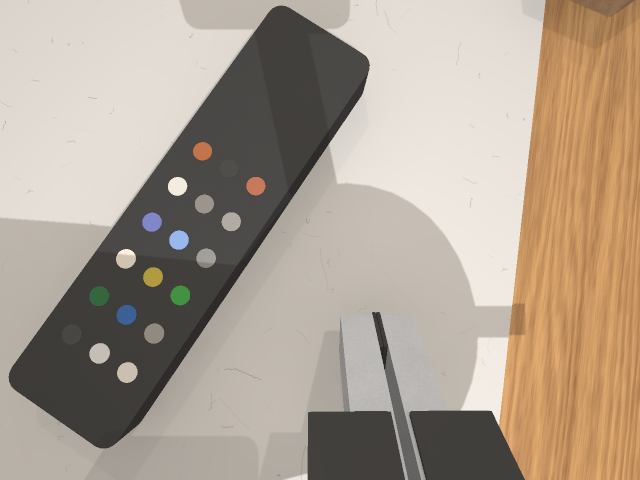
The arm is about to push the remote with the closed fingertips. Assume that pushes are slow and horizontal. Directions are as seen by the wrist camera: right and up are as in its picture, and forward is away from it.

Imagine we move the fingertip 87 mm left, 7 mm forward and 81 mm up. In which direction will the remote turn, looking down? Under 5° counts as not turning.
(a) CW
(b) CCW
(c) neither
b
